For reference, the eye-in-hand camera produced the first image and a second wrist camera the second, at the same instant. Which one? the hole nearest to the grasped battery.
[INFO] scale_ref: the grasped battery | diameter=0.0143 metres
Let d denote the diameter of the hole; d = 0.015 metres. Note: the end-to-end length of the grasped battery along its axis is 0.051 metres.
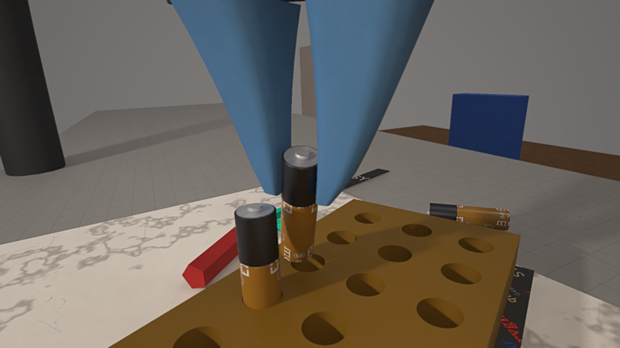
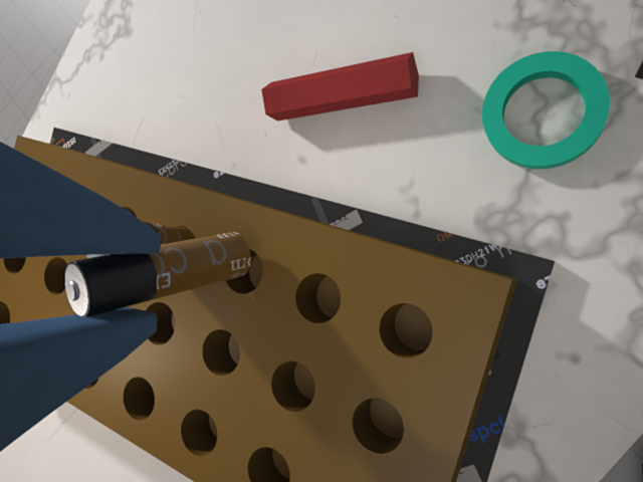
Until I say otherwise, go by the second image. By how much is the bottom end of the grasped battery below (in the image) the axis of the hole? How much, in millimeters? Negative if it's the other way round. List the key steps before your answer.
Tip at [236, 254], hole at [243, 270]
Gap along the axis ≈ 5.0 mm
Pushed straight in, it lands at [245, 254]
Its miss has a component of 16.2 px up in the image
Scale that way ≈ 3.09 px/mm
Offset = 16.2 / 3.09 = 5.2 mm
=> -5.2
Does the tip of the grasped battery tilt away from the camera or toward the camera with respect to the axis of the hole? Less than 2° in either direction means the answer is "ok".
toward
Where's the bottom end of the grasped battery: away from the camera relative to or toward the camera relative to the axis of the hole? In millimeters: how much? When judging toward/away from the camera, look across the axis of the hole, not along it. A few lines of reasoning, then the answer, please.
The second image: tip at [236, 254], hole at [243, 270]
The first image: tip at [297, 249], hole at [308, 262]
Let g be the gap along the axis, d the offset away from the second image's camera, and s the offset downward in the second image
s ≈ -5.2 mm
In the second image it looks 2.1 mm out along the axis: 0.55 g + 0.84 d + 0.02 s = 2.1
In the first image it looks 5.6 mm out along the axis: 0.85 g - 0.48 d - 0.21 s = 5.6
Solving: g = 5.0 mm, d = -0.6 mm
=> 0.6 mm toward
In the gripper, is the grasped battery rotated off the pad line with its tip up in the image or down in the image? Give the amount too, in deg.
10° up
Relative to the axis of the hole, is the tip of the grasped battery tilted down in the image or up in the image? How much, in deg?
13° up
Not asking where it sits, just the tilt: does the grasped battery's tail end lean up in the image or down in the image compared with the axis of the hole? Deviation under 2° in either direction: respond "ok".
down
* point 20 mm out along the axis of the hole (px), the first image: [306, 220]
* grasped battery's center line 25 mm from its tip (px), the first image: [299, 208]
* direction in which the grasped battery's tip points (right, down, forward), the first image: [-0.06, 0.79, 0.61]
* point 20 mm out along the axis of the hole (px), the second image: [204, 270]
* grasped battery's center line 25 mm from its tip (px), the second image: [166, 269]
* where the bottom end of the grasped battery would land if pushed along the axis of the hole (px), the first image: [297, 259]
